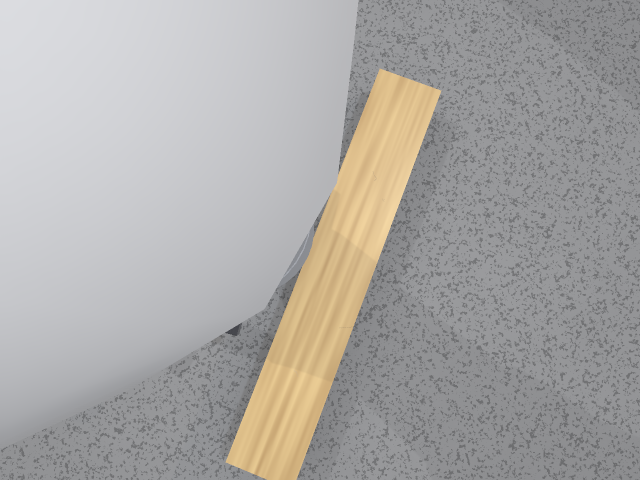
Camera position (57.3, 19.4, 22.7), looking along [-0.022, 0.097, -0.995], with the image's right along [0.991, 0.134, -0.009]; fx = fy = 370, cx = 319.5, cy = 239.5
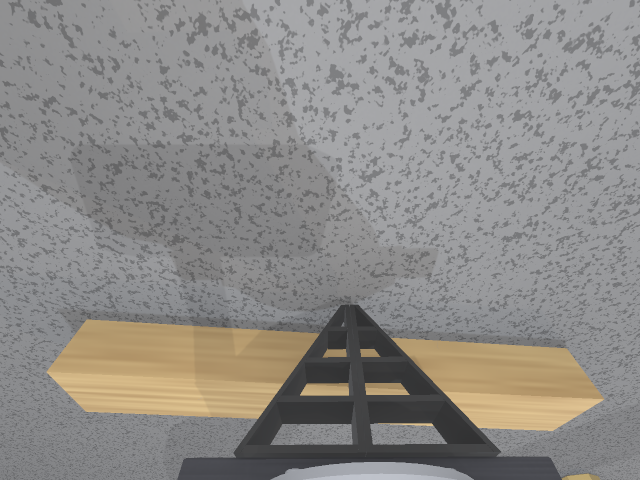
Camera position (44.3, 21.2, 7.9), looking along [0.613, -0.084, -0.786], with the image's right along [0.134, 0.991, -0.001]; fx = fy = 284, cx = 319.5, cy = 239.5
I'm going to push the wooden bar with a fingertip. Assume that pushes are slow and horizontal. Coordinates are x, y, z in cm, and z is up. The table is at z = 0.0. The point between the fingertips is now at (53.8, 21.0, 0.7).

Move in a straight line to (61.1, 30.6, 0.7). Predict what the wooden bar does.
It slides, and turns clockwise by about 10° (seen from above).

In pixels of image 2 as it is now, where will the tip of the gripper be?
(536, 382)

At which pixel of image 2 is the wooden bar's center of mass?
(335, 378)

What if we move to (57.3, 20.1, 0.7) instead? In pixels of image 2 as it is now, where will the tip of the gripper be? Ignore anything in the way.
(334, 359)

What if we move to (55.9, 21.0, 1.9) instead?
(353, 369)

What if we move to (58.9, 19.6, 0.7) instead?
(327, 375)
